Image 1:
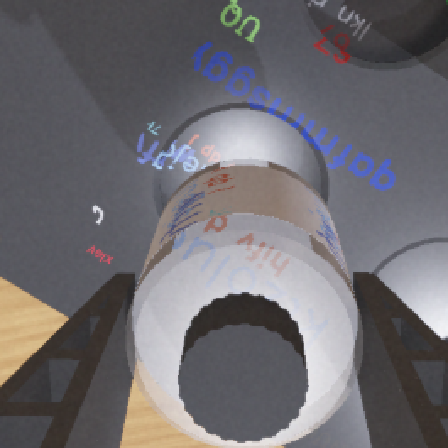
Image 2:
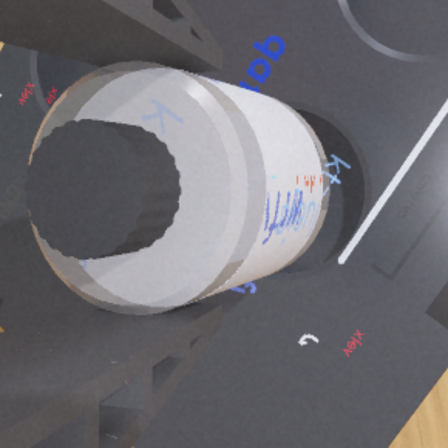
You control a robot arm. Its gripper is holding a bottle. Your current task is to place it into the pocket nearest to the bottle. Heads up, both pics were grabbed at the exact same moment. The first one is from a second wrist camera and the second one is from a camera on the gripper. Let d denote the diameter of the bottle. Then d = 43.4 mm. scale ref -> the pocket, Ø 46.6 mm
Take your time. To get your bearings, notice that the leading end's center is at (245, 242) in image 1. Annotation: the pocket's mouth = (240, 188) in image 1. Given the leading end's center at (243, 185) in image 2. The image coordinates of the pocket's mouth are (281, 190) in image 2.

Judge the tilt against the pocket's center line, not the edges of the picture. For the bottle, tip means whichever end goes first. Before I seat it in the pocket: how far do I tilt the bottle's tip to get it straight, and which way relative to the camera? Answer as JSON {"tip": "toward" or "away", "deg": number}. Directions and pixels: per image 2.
{"tip": "away", "deg": 2}

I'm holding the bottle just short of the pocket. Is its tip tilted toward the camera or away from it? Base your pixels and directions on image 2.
Toward the camera.

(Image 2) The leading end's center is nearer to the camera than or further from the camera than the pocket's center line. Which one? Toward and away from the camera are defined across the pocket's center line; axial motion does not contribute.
nearer

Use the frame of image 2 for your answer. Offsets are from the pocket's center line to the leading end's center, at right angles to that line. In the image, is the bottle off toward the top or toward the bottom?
Top
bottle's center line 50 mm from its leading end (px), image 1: (243, 340)
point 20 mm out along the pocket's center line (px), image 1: (240, 213)
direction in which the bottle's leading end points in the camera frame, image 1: [0.05, -0.20, 0.98]
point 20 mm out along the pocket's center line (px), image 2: (258, 191)
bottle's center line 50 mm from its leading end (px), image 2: (132, 188)
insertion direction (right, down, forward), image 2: [0.34, 0.00, 0.94]
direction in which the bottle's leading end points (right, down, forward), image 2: [0.37, -0.01, 0.93]
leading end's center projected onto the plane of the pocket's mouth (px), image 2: (286, 185)
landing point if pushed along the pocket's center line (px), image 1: (245, 193)
